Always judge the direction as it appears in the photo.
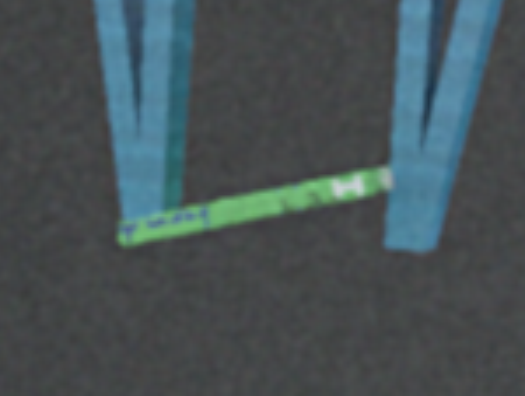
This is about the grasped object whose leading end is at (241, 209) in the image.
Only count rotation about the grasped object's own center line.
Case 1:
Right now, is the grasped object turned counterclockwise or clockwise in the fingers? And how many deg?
counterclockwise, 15.8°

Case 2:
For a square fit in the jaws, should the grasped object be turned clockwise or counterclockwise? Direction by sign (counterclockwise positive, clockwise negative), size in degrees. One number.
-15.8
